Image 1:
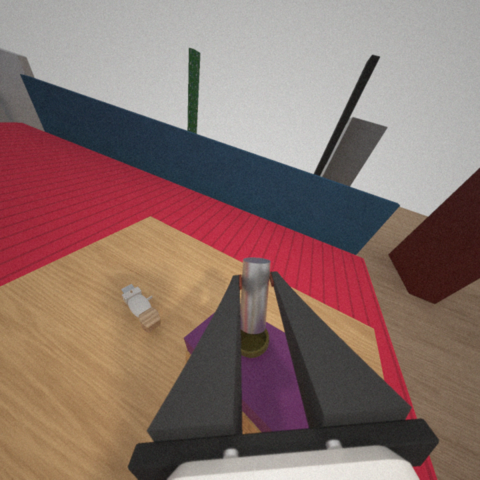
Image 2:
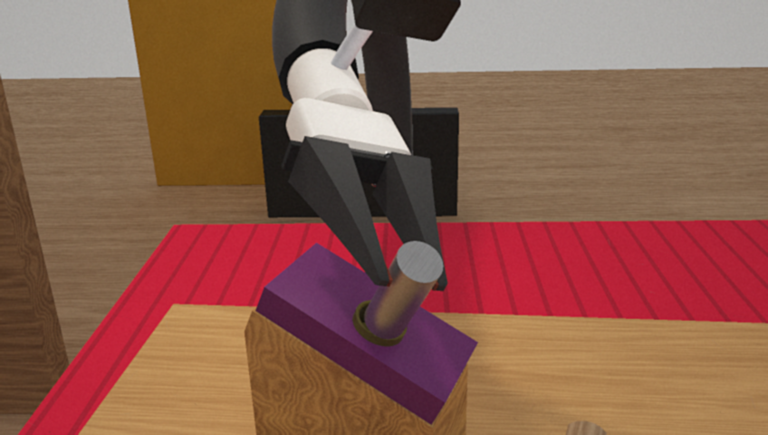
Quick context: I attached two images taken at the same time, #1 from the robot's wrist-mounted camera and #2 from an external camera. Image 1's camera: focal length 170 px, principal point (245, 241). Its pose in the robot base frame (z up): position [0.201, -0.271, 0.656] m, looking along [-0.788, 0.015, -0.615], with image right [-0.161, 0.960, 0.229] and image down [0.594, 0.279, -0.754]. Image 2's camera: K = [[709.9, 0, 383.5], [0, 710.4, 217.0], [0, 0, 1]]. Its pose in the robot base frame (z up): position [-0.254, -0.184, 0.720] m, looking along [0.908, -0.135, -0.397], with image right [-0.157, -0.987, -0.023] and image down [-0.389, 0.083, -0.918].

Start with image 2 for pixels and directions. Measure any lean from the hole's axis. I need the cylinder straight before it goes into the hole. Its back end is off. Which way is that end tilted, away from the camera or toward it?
Toward the camera.

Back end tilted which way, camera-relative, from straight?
Toward the camera.

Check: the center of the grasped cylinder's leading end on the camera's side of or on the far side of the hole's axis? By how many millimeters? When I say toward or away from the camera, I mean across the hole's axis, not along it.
Camera's side, 7 mm

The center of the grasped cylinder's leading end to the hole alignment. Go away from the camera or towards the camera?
Away
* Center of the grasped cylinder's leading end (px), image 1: (252, 325)
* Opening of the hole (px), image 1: (251, 336)
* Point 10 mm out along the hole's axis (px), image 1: (250, 328)
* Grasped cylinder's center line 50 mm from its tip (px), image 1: (255, 277)
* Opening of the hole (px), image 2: (381, 319)
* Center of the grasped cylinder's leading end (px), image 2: (385, 319)
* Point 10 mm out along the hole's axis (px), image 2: (387, 308)
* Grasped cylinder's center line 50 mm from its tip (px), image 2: (410, 277)
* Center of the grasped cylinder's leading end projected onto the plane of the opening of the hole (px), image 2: (381, 327)
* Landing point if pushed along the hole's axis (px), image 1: (252, 330)
